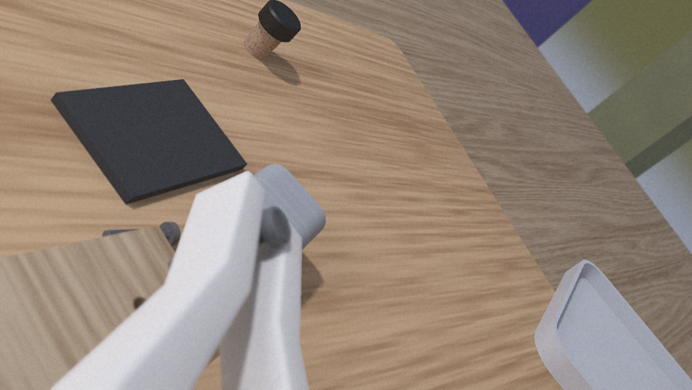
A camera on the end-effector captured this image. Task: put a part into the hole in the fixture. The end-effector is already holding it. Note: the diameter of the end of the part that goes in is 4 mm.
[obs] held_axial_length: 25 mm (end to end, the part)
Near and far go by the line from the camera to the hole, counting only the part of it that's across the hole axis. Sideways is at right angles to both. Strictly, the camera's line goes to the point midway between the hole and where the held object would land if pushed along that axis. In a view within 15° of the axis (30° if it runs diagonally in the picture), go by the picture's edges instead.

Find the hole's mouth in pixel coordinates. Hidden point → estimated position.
[142, 306]
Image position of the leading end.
[173, 270]
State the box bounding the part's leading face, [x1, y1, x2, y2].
[167, 260, 180, 279]
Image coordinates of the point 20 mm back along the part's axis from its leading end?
[259, 233]
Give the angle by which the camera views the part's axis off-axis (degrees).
58.4°
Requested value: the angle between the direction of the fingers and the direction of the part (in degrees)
90.0°
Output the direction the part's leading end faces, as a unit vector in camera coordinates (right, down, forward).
[-0.88, 0.37, 0.30]
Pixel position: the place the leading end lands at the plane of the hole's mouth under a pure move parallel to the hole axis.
[144, 298]
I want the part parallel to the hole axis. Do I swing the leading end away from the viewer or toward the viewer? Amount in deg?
away, 8.1°
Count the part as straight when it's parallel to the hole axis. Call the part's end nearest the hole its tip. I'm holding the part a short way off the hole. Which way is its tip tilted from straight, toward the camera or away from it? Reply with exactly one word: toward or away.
toward
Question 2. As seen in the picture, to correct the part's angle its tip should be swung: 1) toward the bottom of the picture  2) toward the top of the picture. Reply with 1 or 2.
1
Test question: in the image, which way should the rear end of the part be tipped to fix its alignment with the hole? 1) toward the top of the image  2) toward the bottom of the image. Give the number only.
1
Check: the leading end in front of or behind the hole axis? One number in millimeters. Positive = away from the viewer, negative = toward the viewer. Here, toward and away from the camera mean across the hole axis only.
+2
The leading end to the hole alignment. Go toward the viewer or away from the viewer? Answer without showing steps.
toward
